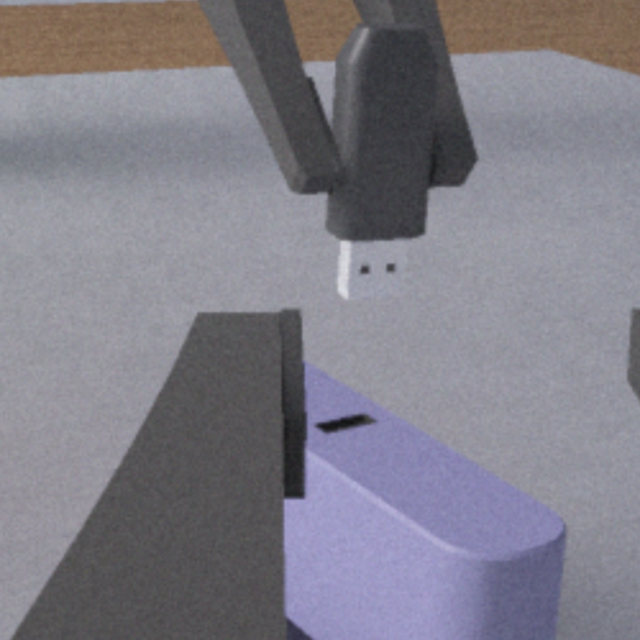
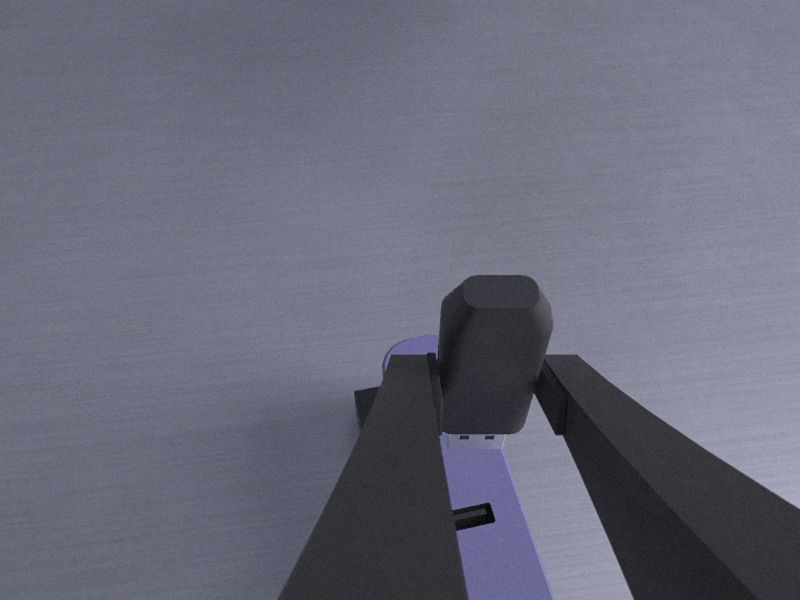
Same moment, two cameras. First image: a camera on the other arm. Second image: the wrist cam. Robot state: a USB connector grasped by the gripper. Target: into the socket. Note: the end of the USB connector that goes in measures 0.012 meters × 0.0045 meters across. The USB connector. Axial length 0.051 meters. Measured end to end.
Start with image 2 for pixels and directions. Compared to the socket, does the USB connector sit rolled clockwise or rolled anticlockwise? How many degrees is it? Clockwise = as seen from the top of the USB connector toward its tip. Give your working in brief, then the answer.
Across its tip, its midline runs from (446, 440) to (501, 440)
Matched to the socket, that would run from (447, 445) to (500, 434)
So it's rolled about 12° clockwise
So: 12° clockwise
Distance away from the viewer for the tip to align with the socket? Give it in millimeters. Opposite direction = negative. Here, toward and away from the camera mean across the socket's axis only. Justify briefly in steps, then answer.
Image 2: tip at (473, 440), socket at (468, 517)
Image 1: tip at (371, 293), socket at (345, 423)
Let g be the gap along the axis, d the offset away from image 2's camera, and s the offset to the right in image 2
s ≈ -2.2 mm
In image 2 it looks 15.9 mm out along the axis: 0.36 g + 0.93 d + 0.02 s = 15.9
In image 1 it looks 24.2 mm out along the axis: 0.92 g - 0.4 d - 0.07 s = 24.2
Solving: g = 28.8 mm, d = 6.0 mm
So: -6.0
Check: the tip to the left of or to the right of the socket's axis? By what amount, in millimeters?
2.2 mm left
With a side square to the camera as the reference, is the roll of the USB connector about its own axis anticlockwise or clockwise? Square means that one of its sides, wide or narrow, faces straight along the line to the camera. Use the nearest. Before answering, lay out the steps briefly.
Across its tip, its midline runs from (446, 440) to (501, 440)
Square to the camera, that would run from (446, 434) to (501, 445)
So it's rolled about 13° anticlockwise
So: Anticlockwise
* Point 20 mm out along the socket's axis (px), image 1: (351, 327)
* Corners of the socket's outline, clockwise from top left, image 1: (311, 424), (364, 412), (379, 422), (326, 434)
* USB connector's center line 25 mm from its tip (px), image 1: (380, 164)
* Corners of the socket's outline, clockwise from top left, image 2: (440, 512), (489, 502), (496, 522), (445, 533)
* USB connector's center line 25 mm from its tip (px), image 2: (485, 378)
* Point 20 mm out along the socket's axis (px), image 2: (475, 484)
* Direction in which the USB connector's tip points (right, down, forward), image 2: [0.00, 0.63, 0.78]
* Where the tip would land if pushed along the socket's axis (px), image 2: (464, 493)
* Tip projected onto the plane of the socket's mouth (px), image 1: (361, 435)
